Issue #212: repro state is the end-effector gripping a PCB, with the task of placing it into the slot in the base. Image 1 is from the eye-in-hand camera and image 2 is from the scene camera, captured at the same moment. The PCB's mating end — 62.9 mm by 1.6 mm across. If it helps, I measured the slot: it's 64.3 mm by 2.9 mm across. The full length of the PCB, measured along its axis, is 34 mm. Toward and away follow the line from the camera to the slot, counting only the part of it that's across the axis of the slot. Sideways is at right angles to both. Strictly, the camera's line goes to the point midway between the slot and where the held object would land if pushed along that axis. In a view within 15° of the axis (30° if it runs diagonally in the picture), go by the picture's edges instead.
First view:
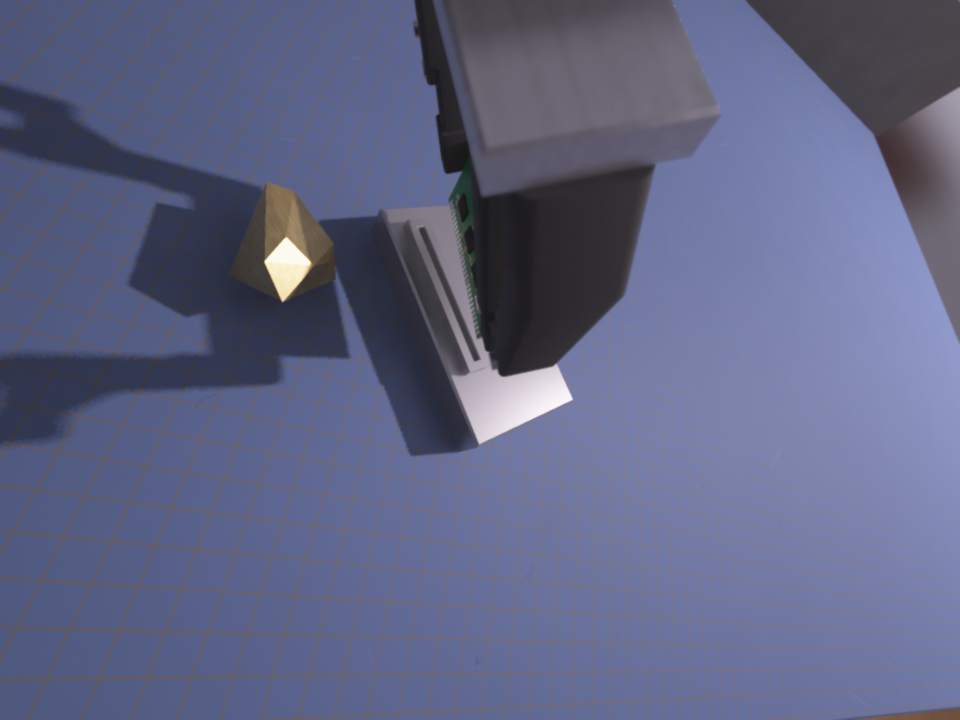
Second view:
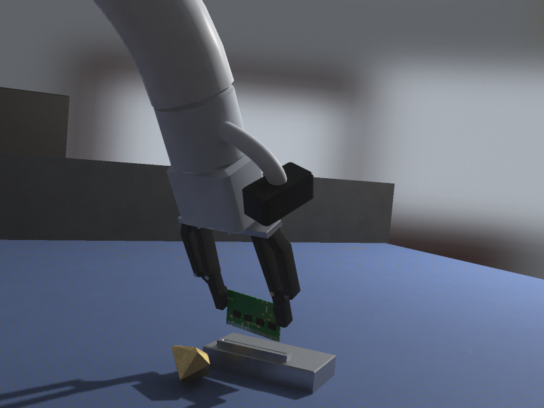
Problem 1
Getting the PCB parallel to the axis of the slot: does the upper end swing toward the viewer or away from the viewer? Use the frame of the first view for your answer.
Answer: Away
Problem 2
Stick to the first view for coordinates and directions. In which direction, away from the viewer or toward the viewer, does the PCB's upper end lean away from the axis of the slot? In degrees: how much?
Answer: Toward, 6 degrees
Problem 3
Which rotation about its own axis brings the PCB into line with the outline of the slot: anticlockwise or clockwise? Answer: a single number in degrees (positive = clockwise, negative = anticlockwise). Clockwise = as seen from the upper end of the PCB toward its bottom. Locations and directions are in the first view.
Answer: -12
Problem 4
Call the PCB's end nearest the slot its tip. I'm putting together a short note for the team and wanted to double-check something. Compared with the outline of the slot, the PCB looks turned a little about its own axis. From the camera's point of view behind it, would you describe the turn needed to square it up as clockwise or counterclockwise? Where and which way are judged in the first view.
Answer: Counterclockwise
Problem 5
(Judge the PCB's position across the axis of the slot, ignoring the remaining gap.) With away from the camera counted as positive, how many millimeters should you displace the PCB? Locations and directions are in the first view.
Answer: -6.2 mm
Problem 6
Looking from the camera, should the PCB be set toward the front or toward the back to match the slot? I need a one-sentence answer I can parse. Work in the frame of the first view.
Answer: It should be set toward the front.
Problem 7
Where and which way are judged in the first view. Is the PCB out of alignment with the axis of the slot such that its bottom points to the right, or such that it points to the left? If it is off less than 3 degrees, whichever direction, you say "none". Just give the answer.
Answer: none
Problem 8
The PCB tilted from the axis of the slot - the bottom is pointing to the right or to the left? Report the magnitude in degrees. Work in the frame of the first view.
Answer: Right, 2 degrees
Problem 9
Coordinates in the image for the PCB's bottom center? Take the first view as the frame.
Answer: (463, 266)
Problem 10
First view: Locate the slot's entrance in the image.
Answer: (448, 291)
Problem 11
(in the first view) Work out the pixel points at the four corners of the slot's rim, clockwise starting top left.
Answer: (418, 226), (424, 226), (480, 358), (474, 360)
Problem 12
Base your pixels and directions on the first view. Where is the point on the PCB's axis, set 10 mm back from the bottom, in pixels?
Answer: (472, 254)
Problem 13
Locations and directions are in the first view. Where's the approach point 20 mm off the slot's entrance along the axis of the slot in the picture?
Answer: (468, 268)
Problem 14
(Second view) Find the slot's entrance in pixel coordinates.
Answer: (253, 346)
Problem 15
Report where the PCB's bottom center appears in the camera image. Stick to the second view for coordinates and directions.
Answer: (252, 332)
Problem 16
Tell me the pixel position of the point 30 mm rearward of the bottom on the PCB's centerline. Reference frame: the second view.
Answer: (253, 301)
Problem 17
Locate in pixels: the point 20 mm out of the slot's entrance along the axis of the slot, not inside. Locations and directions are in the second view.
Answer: (255, 325)
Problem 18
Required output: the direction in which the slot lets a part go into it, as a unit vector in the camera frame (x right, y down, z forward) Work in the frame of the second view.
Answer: [-0.09, 0.99, 0.06]
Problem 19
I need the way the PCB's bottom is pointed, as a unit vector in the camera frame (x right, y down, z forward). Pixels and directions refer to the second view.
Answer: [-0.06, 0.98, 0.17]
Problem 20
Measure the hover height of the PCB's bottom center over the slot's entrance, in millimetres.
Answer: 11.4 mm
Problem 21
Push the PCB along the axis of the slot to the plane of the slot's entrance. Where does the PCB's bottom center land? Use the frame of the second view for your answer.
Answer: (251, 344)
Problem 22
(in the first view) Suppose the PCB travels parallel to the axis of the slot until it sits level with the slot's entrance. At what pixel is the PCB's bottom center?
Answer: (452, 280)
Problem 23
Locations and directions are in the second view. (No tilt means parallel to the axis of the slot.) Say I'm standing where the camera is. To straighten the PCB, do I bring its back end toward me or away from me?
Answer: Away
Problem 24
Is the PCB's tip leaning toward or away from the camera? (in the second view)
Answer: It's leaning away from the camera.
